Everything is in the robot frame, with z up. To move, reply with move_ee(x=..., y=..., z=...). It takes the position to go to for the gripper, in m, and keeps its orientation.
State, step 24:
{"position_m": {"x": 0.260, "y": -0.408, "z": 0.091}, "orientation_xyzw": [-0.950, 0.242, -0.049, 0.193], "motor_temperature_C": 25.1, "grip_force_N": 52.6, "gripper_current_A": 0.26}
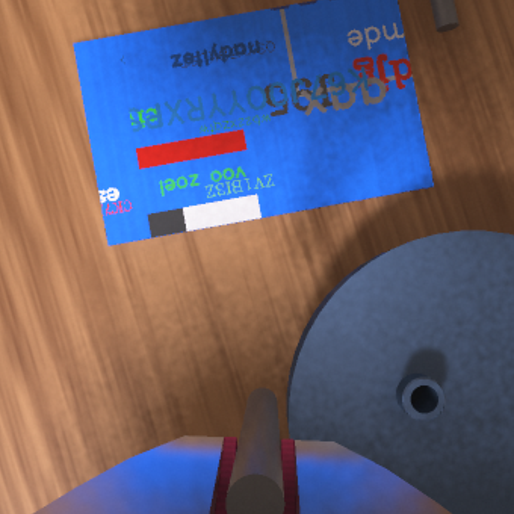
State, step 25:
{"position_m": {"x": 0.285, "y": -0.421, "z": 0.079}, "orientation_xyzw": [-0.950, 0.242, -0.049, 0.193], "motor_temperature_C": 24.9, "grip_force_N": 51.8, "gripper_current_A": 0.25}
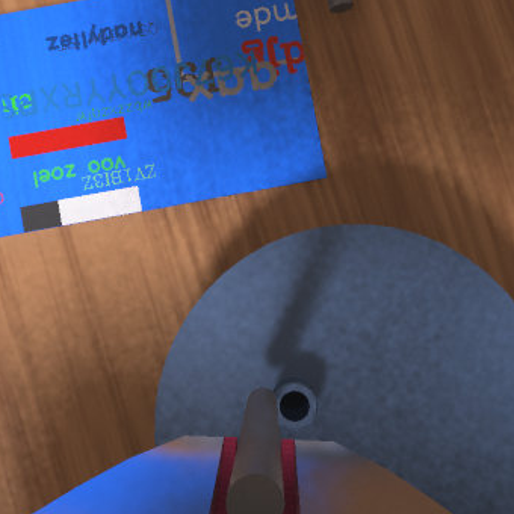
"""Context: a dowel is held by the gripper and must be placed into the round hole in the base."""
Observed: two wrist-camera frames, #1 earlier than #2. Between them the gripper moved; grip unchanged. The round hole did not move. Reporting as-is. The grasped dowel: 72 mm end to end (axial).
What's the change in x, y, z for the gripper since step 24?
{"x": 0.025, "y": -0.013, "z": -0.012}
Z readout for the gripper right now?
0.079 m
